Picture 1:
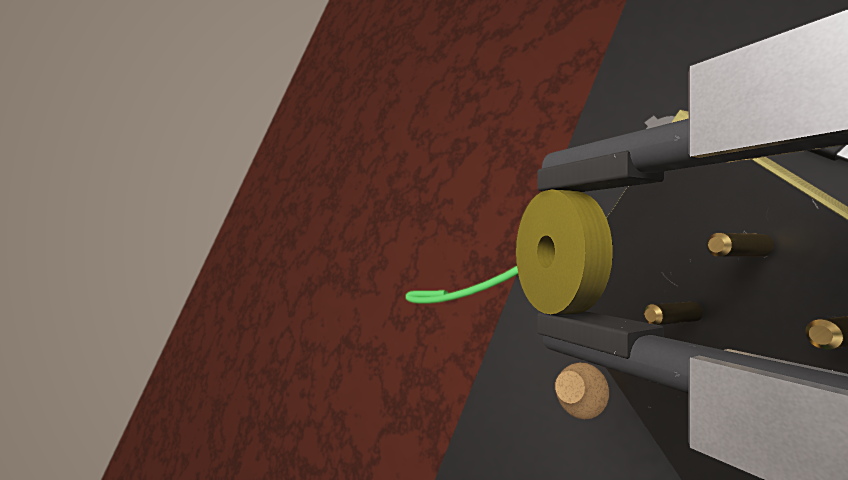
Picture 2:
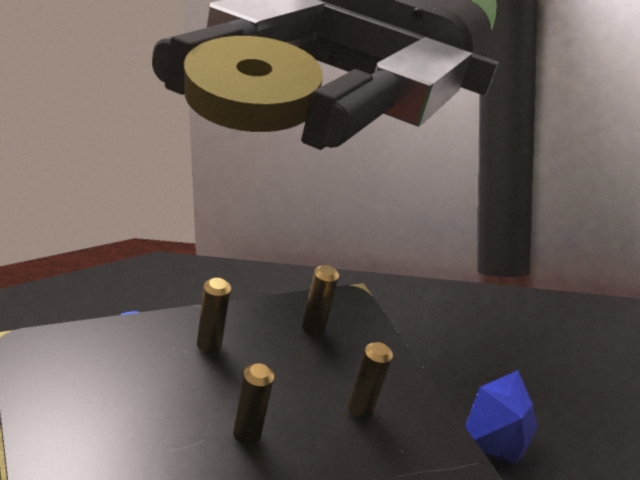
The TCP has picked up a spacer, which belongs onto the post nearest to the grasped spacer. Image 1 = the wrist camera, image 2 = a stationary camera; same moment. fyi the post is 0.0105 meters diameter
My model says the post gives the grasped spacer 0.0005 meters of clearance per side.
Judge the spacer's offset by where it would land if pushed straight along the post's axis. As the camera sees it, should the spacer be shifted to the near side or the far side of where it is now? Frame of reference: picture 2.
the far side
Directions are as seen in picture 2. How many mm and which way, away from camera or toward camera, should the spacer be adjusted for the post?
1.6 mm away from the camera.
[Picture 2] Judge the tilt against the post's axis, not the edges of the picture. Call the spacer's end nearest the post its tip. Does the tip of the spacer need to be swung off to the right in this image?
No.
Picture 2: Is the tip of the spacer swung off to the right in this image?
Yes.
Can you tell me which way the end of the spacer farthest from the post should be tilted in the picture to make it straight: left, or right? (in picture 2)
Right
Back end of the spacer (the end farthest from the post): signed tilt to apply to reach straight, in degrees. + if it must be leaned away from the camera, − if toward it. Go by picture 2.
6°
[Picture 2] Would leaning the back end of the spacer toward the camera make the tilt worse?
Yes
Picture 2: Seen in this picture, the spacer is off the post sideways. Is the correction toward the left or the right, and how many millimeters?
Toward the left, 2.6 mm
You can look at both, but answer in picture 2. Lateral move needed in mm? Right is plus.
-2.6 mm
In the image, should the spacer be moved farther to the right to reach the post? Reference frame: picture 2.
No
